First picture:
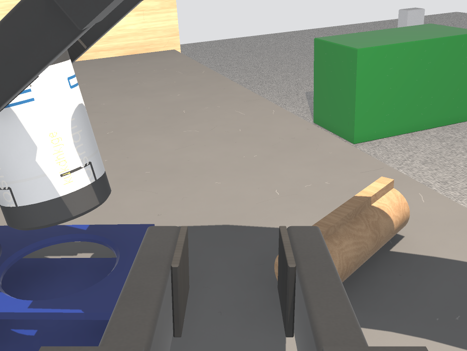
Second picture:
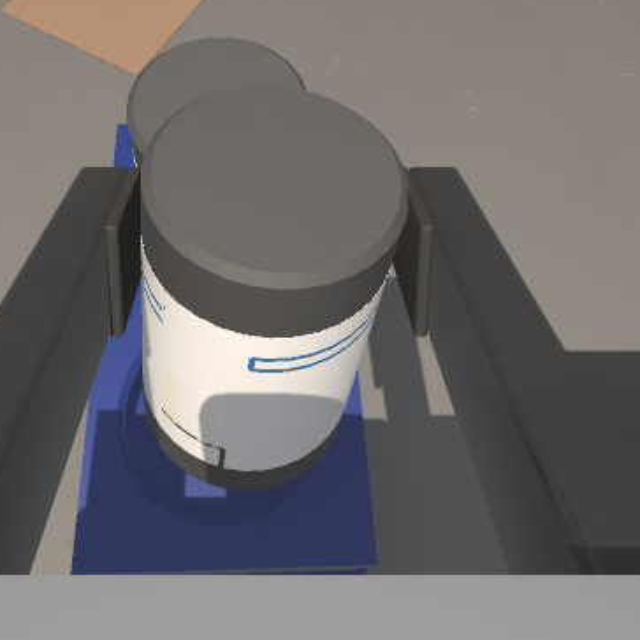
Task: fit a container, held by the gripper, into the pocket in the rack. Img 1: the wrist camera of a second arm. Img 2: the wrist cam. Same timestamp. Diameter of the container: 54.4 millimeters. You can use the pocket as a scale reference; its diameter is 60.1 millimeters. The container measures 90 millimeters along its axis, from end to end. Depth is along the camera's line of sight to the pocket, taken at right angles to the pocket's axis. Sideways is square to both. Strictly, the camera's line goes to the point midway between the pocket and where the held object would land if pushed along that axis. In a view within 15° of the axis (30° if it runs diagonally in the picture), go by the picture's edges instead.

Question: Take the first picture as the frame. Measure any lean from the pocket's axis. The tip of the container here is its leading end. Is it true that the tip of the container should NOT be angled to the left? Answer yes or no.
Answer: no
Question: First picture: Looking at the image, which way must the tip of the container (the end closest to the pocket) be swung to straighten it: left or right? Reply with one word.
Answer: left
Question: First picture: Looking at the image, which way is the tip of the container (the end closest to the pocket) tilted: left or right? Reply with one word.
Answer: right
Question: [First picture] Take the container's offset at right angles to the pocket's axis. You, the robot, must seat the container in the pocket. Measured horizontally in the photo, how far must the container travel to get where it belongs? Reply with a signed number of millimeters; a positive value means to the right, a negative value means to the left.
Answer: -6.8 mm
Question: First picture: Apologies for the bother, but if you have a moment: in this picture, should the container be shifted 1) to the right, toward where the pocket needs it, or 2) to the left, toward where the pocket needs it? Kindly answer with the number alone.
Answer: 2
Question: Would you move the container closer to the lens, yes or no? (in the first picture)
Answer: Yes
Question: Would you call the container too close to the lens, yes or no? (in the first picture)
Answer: No
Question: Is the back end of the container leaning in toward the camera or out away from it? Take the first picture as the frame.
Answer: away
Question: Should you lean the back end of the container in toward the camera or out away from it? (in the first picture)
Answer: toward
